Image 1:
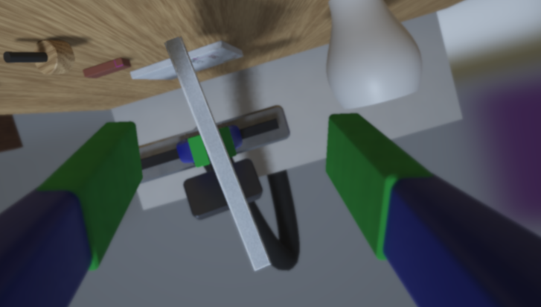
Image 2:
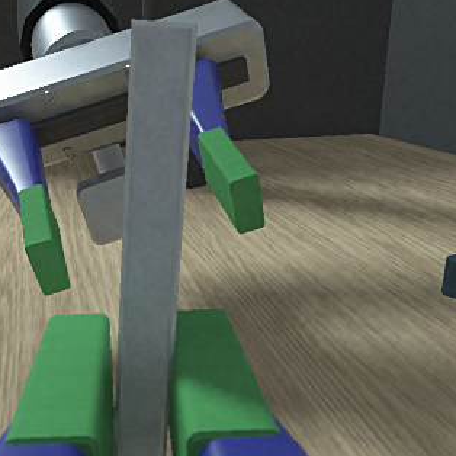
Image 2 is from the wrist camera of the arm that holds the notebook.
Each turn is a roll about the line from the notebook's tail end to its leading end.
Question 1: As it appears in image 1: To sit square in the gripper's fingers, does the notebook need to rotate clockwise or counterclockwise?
Clockwise

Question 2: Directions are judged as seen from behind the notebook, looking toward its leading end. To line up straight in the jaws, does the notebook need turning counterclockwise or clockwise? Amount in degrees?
Counterclockwise, 5°

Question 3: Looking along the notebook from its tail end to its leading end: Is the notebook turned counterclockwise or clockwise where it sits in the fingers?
Clockwise

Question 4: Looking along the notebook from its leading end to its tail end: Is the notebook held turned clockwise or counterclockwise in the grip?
Counterclockwise
